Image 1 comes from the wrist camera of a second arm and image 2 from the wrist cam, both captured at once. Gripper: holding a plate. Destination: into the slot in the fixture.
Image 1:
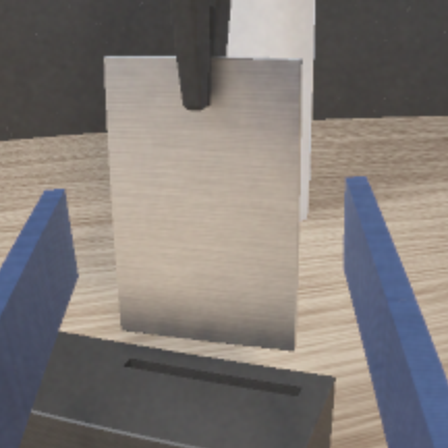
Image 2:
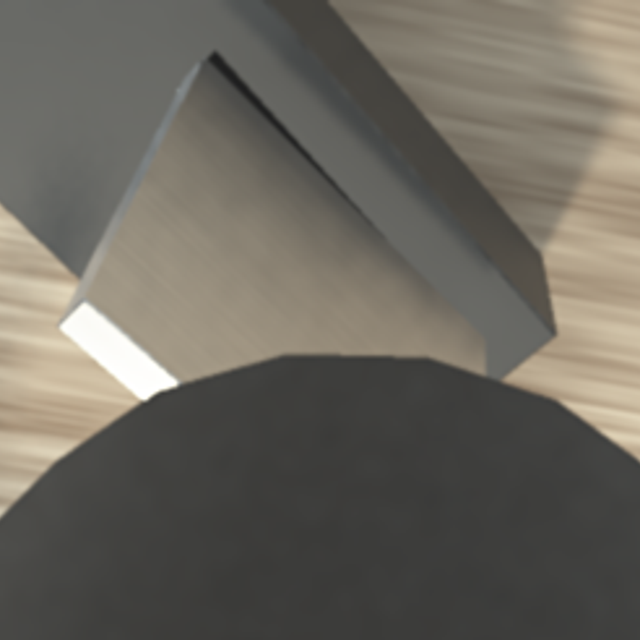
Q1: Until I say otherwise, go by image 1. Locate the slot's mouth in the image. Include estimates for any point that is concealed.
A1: (210, 377)

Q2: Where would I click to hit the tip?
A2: (206, 338)

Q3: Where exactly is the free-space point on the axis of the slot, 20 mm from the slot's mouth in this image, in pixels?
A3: (209, 306)

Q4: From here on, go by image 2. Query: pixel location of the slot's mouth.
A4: (338, 214)

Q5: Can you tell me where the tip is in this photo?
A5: (342, 214)

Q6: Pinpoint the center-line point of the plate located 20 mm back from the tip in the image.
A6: (331, 276)

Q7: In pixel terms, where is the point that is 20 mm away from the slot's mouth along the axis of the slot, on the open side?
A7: (332, 271)

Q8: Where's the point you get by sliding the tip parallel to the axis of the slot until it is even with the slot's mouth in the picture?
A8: (344, 188)

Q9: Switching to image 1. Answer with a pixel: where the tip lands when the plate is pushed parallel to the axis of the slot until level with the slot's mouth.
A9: (207, 371)

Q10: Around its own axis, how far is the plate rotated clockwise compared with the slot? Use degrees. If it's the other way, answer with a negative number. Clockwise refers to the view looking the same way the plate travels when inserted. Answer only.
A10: -3

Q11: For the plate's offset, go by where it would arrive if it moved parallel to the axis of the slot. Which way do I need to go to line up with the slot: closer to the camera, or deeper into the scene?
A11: Closer to the camera.

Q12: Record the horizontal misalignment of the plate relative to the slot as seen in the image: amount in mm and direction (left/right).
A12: 1 mm left

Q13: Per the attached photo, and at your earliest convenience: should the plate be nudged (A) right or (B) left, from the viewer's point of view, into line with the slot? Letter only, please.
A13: A

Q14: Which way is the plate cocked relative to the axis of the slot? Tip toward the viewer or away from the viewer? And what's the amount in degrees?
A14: 1 deg away

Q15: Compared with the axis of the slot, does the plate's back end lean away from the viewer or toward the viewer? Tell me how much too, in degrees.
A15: 1 deg toward

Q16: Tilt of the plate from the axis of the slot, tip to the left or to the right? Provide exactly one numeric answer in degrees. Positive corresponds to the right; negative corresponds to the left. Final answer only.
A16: 1

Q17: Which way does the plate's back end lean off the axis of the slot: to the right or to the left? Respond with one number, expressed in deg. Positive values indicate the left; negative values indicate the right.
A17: 1
